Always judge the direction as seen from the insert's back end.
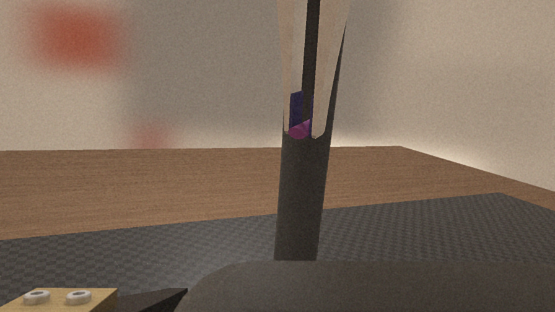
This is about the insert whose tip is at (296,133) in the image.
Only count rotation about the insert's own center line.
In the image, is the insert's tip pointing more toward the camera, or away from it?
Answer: toward

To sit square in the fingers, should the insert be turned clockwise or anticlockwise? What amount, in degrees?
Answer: clockwise, 7.2 degrees
